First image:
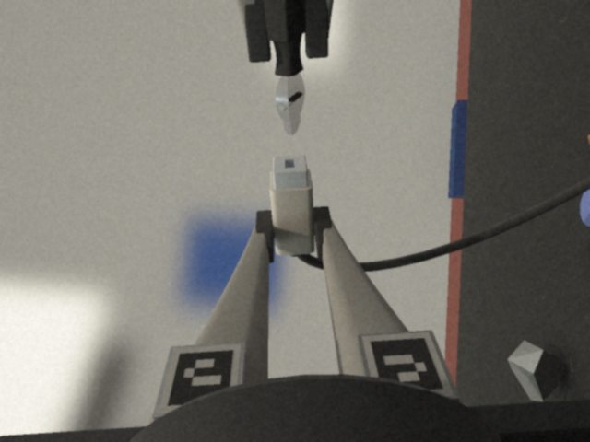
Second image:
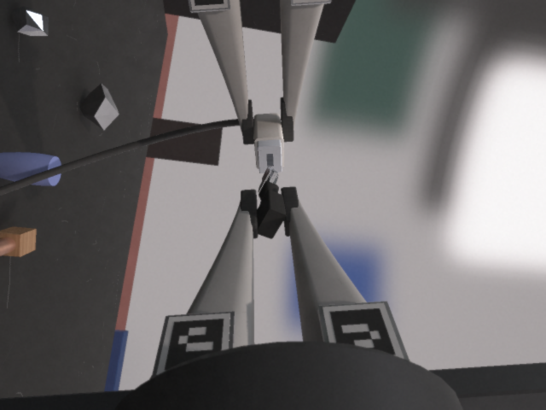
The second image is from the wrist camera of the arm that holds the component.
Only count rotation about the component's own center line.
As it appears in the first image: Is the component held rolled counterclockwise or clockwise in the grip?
Clockwise
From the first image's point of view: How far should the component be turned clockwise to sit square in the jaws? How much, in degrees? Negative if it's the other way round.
-29.0
